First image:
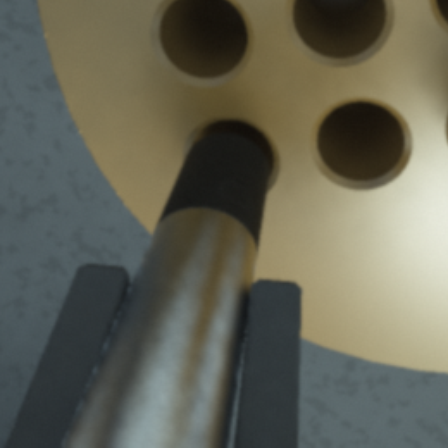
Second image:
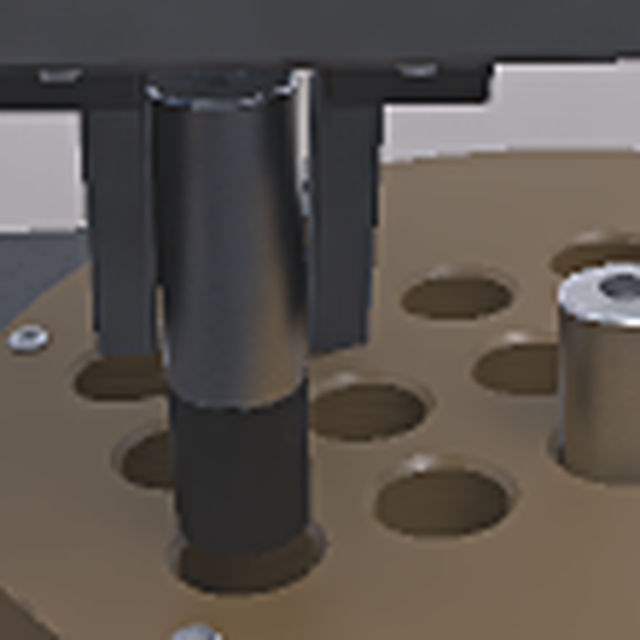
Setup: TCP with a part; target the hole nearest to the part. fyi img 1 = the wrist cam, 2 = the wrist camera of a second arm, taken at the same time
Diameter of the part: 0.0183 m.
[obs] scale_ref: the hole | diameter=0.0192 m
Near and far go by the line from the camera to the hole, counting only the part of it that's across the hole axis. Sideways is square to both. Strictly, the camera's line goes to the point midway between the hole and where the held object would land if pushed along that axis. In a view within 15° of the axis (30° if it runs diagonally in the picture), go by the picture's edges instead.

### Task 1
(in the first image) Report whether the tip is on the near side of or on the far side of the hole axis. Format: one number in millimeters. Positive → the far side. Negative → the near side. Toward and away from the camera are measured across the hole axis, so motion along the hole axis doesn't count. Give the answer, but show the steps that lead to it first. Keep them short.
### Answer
The first image: tip at (227, 169), hole at (230, 161)
The second image: tip at (243, 515), hole at (246, 548)
Let g be the gap along the axis, d the offset away from the first image's camera, and s the offset to the right in the first image
s ≈ -0.2 mm
In the first image it looks 1.7 mm out along the axis: 0.52 g + 0.86 d = 1.7
In the second image it looks 4.4 mm out along the axis: 0.83 g - 0.53 d - 0.16 s = 4.4
Solving: g = 4.7 mm, d = -0.9 mm
Answer: -0.9
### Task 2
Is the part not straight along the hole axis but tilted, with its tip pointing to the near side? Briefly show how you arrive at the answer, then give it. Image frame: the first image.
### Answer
If it were straight, the part would be seen about 32° from end-on
It's seen about 36° from end-on
Its back end leans 36 - 32 = 4° to the far side, so its tip points to the near side
Answer: Yes
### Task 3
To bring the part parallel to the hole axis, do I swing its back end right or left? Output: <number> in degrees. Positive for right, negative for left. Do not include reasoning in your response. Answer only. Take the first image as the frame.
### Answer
-4
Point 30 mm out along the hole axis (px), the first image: (194, 251)
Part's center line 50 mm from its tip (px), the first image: (157, 414)
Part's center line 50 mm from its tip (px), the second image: (226, 187)
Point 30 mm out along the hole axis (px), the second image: (225, 353)
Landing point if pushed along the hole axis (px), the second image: (247, 544)
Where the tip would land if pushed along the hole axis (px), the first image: (231, 158)
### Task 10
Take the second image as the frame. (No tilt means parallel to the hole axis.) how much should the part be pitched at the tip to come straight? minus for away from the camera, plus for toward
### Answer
+5°
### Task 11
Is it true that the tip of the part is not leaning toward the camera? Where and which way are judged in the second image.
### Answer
Yes
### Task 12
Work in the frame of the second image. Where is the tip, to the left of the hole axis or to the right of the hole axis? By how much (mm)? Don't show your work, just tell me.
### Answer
Right, 0.1 mm
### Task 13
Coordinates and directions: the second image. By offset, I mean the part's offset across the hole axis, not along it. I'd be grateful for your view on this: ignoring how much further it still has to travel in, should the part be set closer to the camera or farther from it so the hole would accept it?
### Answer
closer
